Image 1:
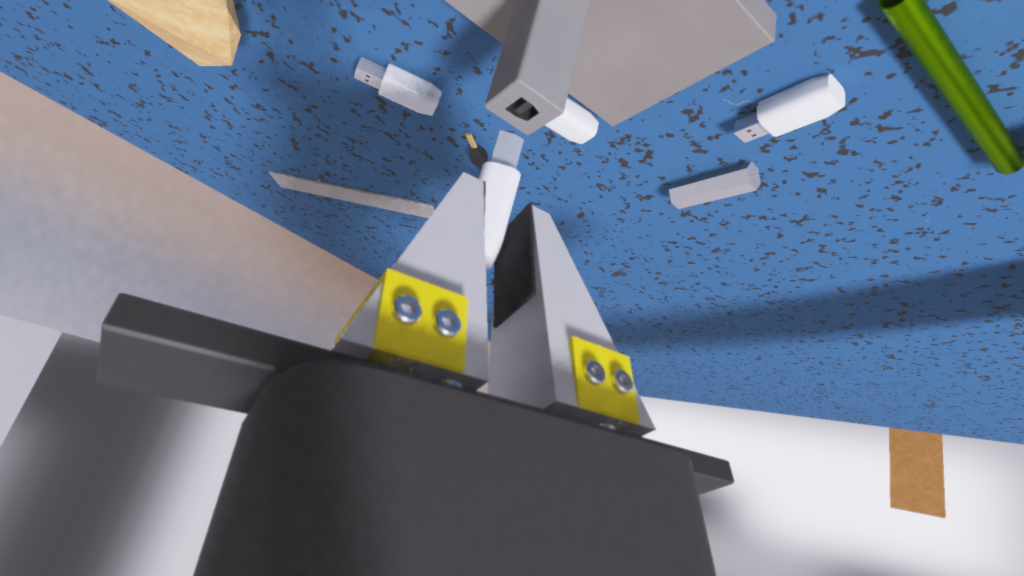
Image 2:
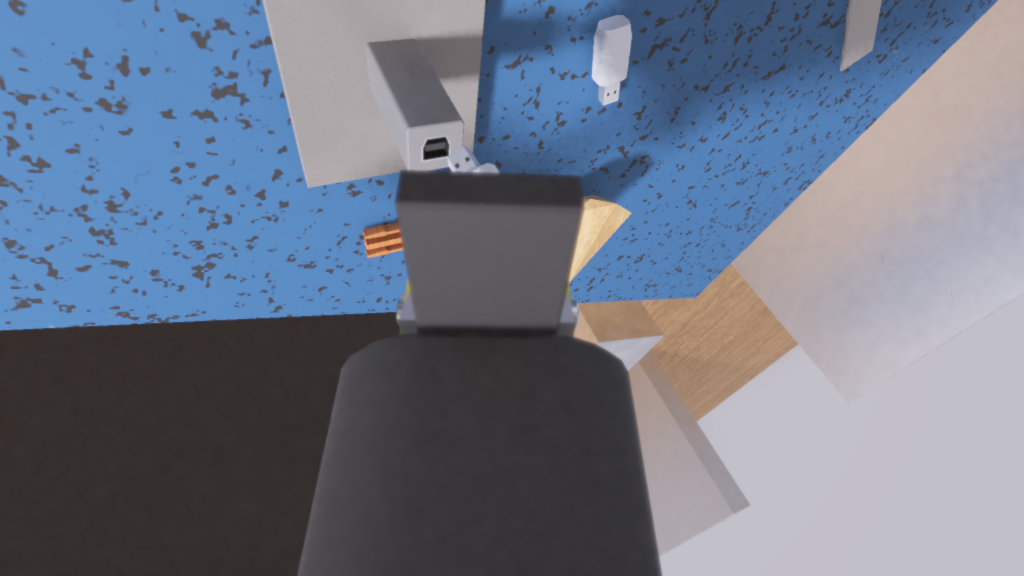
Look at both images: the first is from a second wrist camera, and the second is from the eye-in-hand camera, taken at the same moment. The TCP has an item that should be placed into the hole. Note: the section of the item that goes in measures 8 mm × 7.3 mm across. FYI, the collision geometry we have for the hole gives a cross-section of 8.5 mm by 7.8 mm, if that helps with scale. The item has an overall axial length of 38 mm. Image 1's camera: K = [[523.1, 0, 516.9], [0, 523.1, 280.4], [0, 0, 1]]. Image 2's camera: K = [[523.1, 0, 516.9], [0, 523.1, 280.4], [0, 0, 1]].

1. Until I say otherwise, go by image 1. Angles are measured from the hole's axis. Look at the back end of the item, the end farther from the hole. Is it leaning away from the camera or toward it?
Away
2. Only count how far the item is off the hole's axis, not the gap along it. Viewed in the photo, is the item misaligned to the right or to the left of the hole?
Left
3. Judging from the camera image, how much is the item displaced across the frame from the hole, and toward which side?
1.1 mm toward the left
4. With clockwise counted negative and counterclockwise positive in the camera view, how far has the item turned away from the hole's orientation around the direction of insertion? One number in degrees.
+28.0°
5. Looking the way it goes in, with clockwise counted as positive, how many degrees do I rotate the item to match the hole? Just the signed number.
+28.0
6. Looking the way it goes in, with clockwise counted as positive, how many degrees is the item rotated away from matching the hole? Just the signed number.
-28.0
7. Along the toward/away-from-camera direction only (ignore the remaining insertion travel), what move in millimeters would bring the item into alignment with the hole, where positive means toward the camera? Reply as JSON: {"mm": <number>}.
{"mm": 4.9}
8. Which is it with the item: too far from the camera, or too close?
Too far from the camera, 4.9 mm.
